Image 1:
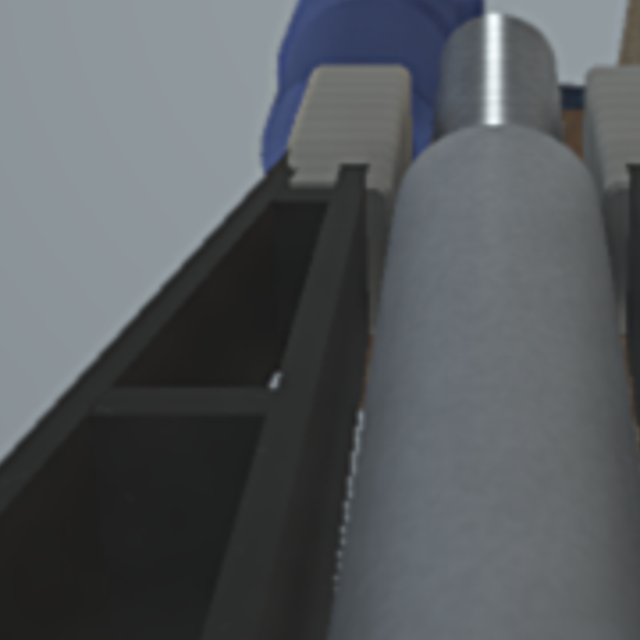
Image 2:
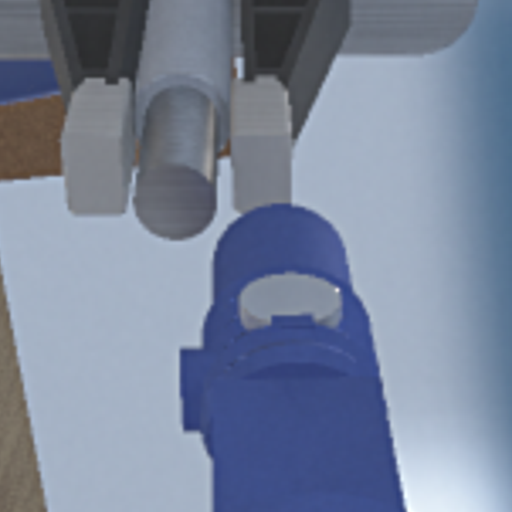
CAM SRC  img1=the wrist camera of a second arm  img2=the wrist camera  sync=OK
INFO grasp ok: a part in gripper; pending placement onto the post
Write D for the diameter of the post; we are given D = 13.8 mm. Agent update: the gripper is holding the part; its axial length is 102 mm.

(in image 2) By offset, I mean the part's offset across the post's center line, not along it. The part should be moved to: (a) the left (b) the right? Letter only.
a

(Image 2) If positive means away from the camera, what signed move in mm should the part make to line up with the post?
-10.9 mm

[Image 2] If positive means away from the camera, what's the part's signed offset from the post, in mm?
+10.9 mm

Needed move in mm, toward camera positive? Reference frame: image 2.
10.9 mm
